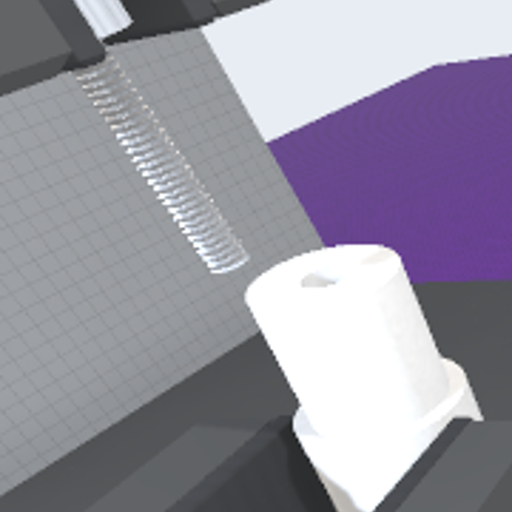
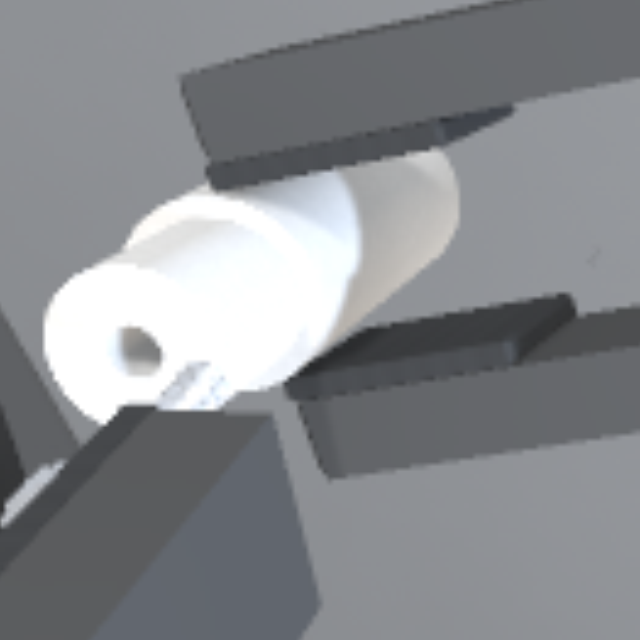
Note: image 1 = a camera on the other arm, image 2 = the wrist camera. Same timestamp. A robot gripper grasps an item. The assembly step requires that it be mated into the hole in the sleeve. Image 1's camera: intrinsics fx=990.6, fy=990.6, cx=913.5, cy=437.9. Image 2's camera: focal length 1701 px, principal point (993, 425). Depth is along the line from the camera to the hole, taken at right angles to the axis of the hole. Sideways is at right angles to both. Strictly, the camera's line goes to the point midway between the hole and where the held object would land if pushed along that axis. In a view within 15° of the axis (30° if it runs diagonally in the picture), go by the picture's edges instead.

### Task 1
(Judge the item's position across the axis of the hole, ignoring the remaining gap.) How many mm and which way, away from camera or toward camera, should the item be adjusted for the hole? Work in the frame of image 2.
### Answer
6.5 mm away from the camera.
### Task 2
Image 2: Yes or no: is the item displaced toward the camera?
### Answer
Yes
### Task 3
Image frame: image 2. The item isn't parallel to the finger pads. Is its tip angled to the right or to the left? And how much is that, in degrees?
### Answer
Left, 3°
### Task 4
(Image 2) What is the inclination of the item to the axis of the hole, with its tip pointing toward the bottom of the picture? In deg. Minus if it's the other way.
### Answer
-7
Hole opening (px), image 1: (324, 277)
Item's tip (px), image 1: (231, 264)
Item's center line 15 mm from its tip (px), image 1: (100, 75)
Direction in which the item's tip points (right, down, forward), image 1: [0.17, 0.76, 0.62]
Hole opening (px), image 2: (134, 352)
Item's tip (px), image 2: (207, 377)
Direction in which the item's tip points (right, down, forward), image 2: [-0.02, -0.47, 0.88]
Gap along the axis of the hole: 5.4 mm
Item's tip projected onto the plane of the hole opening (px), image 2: (243, 350)
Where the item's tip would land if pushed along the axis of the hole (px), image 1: (262, 323)
